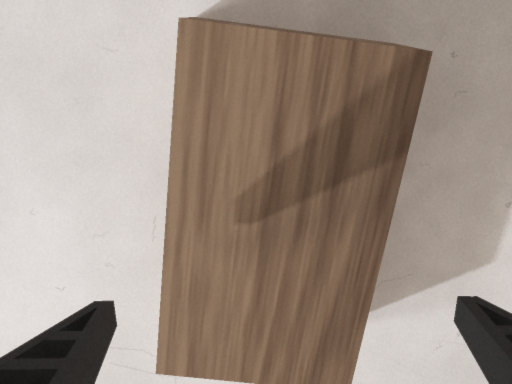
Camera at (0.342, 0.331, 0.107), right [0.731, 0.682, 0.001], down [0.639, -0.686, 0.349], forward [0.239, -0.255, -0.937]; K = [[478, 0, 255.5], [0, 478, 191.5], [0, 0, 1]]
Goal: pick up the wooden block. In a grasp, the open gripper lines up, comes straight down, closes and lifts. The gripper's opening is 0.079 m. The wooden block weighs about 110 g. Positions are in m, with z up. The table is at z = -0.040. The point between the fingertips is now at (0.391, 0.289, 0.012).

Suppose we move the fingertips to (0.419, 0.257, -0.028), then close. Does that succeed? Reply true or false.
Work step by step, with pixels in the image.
Open fingertips: (157, 350) and (388, 347)
Their height above the table: 0.012 m
Way in: clear.
The fingers overlap it by 0.021 m from their tips.
They meet a corner or a slope.
That's too steep for friction to hold.
Answer: false

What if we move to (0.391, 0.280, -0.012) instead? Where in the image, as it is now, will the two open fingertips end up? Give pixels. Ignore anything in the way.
(120, 282) and (399, 278)

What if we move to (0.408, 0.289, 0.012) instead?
(173, 354) and (501, 350)

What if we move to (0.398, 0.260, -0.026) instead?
(111, 311) and (352, 308)

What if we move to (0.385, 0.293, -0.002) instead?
(122, 257) and (433, 253)
